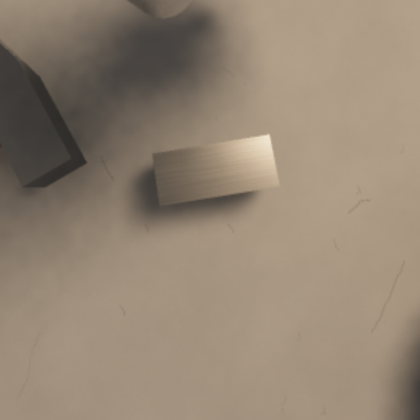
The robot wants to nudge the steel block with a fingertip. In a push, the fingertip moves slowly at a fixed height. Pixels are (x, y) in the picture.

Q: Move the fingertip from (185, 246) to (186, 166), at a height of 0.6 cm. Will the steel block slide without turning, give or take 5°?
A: No
